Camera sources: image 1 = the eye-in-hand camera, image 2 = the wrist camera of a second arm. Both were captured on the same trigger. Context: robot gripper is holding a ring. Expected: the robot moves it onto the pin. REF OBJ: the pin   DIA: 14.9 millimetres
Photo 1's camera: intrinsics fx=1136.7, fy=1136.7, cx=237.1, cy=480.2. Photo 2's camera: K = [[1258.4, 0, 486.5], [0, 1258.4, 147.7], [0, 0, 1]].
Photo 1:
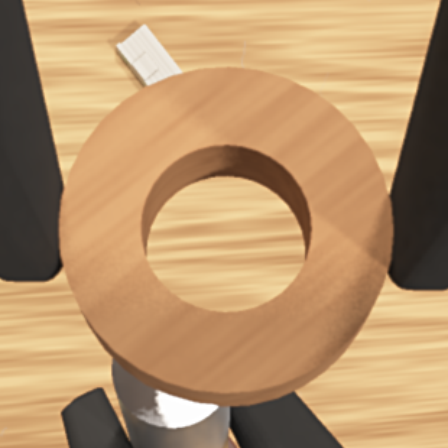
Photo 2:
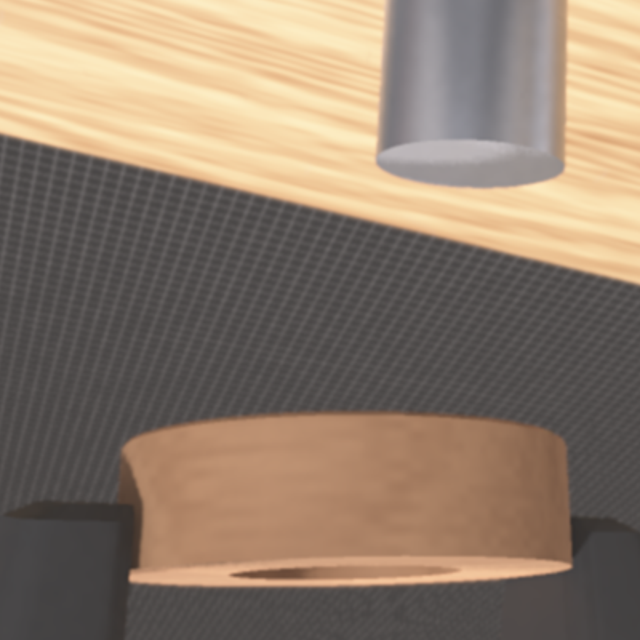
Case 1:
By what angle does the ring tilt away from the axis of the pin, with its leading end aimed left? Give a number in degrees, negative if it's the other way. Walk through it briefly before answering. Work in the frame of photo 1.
Leading end at (225, 253)
10 mm back along its center line: (226, 224)
If it were straight, that would be at (226, 211)
The difference has a component of 0.9 px left
At about 10.28 px/mm, that's 0.9 / 10.28 = 0.1 mm
Its back end leans asin(0.1 / 10) = 1° that way, so its leading end points right
Answer: -1
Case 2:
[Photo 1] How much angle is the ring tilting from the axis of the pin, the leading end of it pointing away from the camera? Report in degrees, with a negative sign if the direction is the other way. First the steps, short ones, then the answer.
Leading end at (225, 253)
10 mm back along its center line: (226, 224)
If it were straight, that would be at (226, 211)
The difference has a component of 11.8 px closer to the camera
At about 9.54 px/mm, that's 11.8 / 9.54 = 1.2 mm
Its back end leans asin(1.2 / 10) = 7° that way, so its leading end points farther from the camera
Answer: 7
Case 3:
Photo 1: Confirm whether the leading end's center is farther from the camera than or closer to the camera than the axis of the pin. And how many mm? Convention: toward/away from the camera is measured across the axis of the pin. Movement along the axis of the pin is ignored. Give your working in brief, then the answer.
Photo 1: leading end at (225, 253), pin at (171, 368)
Photo 2: leading end at (347, 449), pin at (470, 165)
Let g be the gap along the axis, d the offset away from photo 1's camera, and s the offset to the right in photo 1
s ≈ 6.8 mm
In photo 1 it looks 11.3 mm out along the axis: 0.31 g + 0.95 d - 0.07 s = 11.3
In photo 2 it looks 21.7 mm out along the axis: 0.97 g + 0.23 d - 0.1 s = 21.7
Solving: g = 21.8 mm, d = 5.3 mm
Answer: 5.3 mm farther
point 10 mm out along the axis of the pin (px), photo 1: (168, 342)
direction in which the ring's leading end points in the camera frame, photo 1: [-0.02, 0.09, 1.00]
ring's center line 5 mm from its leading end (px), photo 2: (346, 518)
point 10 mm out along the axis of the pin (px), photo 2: (465, 292)
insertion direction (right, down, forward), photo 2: [0.03, -0.96, 0.27]
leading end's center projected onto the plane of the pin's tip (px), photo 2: (364, 169)
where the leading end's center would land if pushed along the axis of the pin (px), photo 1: (224, 325)
